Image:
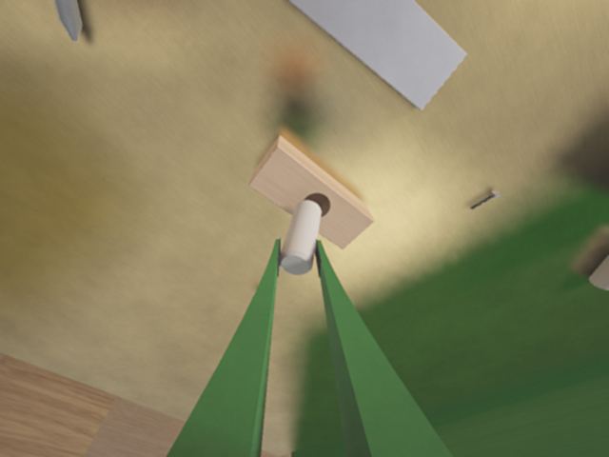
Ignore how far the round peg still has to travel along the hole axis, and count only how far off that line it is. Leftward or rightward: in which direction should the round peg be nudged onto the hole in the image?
Rightward

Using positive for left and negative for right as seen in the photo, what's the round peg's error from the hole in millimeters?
+7 mm

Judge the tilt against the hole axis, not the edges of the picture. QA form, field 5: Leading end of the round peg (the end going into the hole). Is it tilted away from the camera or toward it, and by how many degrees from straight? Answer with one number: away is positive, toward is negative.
-4.5°

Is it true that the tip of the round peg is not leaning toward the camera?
No

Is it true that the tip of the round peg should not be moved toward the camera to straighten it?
Yes

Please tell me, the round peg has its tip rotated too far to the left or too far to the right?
Too far to the right.

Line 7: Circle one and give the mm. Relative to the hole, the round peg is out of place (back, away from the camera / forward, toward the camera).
Forward, toward the camera, 1 mm
